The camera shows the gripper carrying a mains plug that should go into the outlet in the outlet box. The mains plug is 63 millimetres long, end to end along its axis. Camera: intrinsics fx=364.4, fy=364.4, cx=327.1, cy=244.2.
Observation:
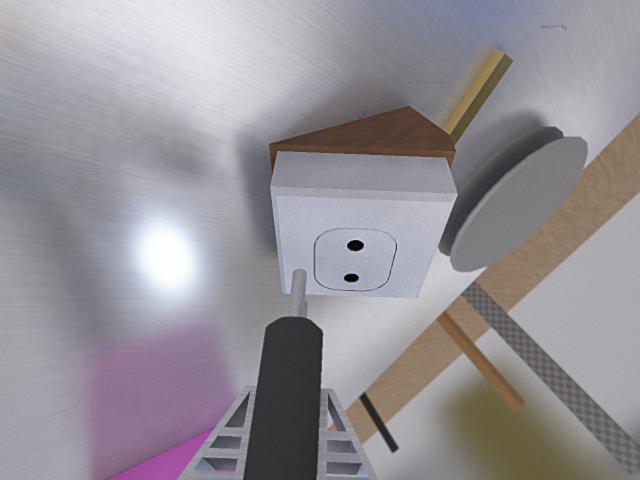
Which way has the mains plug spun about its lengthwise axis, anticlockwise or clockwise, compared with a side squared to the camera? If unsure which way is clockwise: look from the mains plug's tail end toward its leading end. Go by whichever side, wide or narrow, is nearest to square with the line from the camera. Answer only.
Anticlockwise

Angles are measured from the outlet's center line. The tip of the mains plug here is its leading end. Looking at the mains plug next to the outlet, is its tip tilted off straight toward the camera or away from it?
Its tip is tilted off toward the camera.

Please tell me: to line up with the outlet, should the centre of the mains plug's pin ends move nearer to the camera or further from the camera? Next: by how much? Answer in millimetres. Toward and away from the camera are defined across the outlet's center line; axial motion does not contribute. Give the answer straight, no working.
Further, 6 mm

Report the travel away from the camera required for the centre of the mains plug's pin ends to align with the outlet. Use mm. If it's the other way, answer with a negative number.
6

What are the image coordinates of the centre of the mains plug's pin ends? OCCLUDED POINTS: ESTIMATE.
[301, 287]

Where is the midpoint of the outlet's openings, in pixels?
[353, 262]

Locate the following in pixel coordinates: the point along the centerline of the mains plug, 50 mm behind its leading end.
[284, 464]

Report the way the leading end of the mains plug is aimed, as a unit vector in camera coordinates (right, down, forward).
[0.03, -0.79, 0.62]

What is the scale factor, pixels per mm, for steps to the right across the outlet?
2.7

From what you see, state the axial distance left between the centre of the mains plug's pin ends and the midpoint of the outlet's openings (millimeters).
17 mm

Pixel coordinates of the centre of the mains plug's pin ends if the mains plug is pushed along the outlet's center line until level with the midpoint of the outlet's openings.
[304, 249]

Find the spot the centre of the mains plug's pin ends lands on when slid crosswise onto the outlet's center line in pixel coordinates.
[354, 300]

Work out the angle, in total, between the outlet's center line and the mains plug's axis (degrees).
4°
